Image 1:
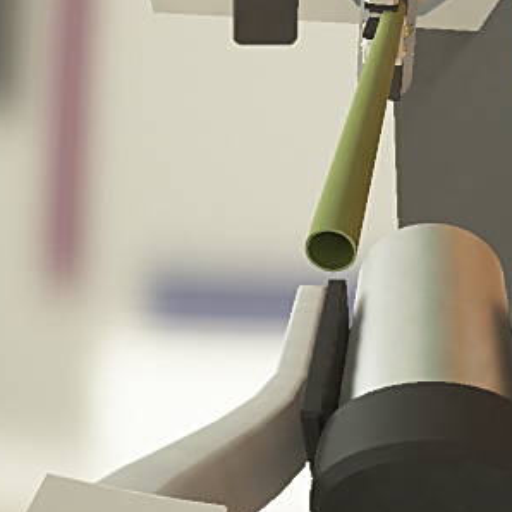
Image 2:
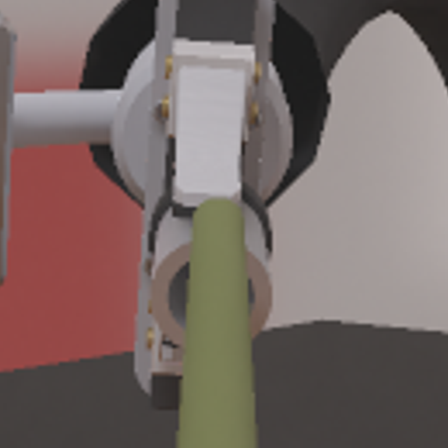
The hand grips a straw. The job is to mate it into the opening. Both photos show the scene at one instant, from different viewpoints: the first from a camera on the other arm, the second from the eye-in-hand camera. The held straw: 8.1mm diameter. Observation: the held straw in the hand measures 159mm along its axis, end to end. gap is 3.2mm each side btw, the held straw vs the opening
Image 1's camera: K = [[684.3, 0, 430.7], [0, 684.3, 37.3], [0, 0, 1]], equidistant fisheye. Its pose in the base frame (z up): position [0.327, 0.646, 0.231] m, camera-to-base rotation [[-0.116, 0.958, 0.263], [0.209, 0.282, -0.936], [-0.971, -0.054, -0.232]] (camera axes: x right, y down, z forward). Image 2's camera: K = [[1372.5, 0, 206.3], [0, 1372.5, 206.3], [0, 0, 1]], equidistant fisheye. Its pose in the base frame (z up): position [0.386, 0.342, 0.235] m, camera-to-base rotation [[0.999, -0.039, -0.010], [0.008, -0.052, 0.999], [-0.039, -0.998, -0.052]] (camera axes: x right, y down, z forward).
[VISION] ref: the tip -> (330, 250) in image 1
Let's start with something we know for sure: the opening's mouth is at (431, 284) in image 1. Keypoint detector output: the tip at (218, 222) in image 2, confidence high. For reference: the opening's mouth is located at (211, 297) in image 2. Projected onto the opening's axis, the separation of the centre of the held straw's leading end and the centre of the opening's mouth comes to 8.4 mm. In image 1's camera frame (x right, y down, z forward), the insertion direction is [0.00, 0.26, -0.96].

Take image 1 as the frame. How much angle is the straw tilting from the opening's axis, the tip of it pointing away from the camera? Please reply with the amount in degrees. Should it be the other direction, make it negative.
+1

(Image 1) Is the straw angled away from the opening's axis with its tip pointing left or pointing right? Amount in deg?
left, 1°

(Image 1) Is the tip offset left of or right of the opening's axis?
left

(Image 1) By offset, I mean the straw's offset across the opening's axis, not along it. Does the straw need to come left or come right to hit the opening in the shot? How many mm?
Right, 15.2 mm
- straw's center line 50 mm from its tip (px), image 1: (364, 124)
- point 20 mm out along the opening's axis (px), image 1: (431, 214)
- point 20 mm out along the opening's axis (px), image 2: (211, 339)
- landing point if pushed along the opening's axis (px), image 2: (217, 208)
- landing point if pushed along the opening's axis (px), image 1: (323, 281)

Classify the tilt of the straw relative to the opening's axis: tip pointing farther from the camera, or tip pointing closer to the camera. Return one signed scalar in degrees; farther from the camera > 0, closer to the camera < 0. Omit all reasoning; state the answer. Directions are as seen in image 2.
-1

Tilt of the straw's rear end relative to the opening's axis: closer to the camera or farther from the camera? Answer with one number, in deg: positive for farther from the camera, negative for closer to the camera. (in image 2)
+1
